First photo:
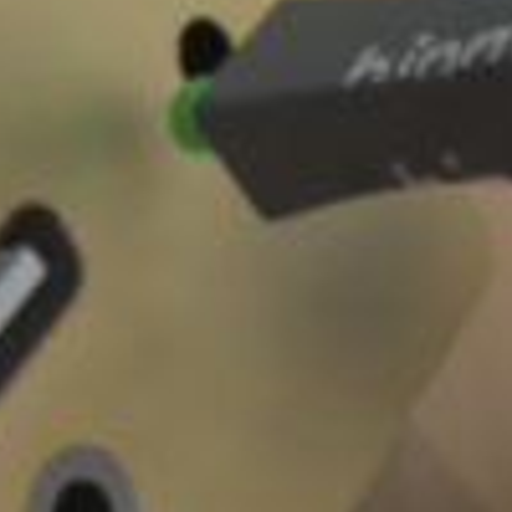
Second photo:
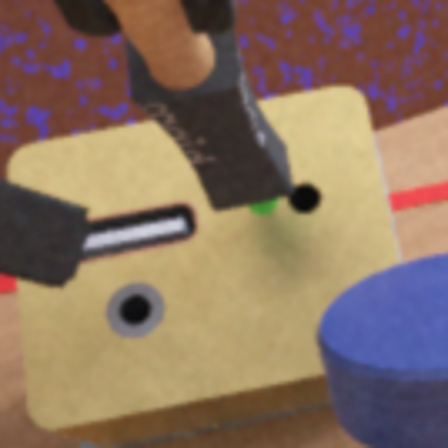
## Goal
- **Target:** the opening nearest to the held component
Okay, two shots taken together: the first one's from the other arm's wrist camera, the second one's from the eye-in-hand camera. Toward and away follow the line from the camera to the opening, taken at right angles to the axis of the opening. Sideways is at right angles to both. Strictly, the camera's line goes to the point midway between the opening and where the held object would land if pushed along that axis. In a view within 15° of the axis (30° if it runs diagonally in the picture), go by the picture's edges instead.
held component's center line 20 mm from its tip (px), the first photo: (366, 92)
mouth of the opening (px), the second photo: (304, 198)
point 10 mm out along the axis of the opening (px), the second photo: (295, 174)
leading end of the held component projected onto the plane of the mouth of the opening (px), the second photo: (267, 209)
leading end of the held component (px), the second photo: (263, 201)
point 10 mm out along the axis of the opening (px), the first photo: (288, 40)
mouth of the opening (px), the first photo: (206, 56)
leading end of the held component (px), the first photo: (195, 119)
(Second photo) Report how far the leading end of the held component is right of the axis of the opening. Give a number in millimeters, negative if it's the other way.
-7.5
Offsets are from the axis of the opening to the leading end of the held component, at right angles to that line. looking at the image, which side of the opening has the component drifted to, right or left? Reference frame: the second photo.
left
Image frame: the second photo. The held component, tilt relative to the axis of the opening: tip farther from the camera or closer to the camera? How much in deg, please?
1° closer
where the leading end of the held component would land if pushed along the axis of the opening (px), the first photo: (165, 124)
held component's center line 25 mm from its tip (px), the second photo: (223, 131)
